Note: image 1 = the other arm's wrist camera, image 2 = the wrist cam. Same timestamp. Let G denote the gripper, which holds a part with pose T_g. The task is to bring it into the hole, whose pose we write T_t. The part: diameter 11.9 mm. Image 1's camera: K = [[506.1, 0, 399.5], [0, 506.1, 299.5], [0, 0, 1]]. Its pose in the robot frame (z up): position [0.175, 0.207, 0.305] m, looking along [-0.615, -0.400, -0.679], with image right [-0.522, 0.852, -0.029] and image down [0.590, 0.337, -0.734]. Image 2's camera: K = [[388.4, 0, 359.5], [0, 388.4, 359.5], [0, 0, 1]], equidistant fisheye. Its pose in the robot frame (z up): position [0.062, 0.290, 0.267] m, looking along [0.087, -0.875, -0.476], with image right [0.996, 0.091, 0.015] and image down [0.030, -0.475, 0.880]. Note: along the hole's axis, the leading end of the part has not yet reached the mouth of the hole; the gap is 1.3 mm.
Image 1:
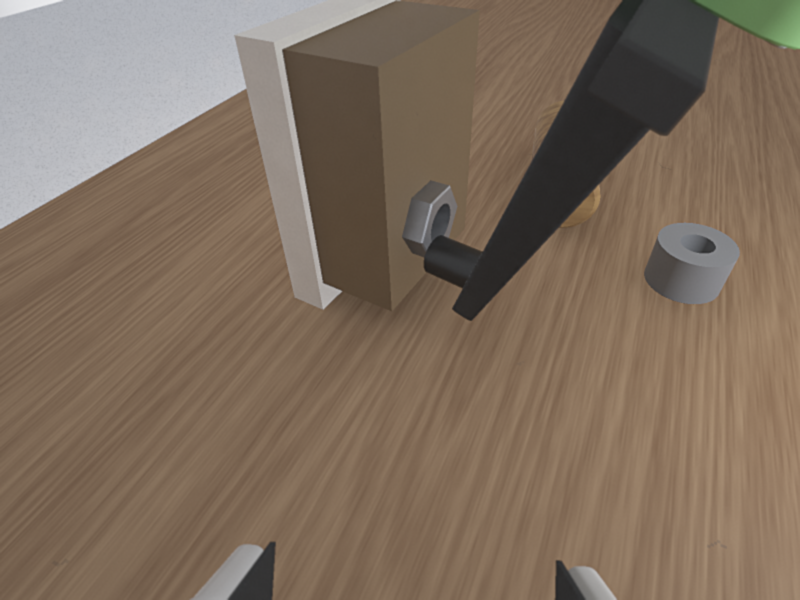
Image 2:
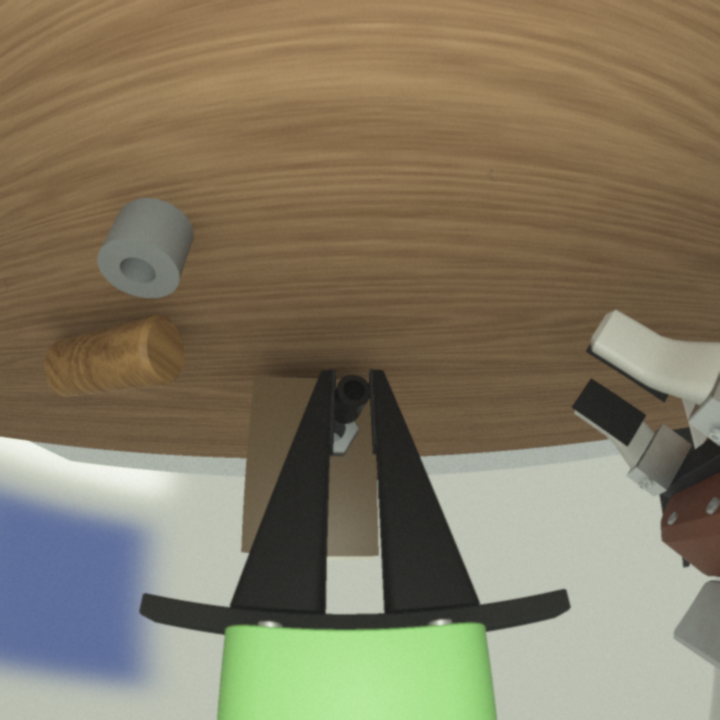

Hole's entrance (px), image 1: (440, 223)
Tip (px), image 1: (435, 254)
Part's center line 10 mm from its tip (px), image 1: (464, 266)
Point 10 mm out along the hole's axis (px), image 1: (471, 233)
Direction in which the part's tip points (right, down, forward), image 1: [-0.79, -0.39, 0.47]
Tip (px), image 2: (344, 409)
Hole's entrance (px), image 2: (329, 427)
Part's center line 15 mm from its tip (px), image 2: (352, 394)
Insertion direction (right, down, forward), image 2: [-0.09, 0.47, 0.88]
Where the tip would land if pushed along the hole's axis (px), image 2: (344, 410)
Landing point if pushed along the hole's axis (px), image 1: (431, 252)
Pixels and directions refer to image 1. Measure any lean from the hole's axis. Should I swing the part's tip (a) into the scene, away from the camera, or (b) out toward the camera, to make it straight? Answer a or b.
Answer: b
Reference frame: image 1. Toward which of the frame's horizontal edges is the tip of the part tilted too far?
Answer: Toward the top edge
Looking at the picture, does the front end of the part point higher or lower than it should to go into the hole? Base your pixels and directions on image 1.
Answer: higher
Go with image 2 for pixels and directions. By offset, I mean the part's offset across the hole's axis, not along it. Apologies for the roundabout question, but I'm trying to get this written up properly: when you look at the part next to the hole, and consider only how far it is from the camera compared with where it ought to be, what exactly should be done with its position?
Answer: Move it closer to the camera
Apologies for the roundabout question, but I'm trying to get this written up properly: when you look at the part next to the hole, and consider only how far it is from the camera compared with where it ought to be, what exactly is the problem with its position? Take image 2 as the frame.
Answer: It's too far from the camera
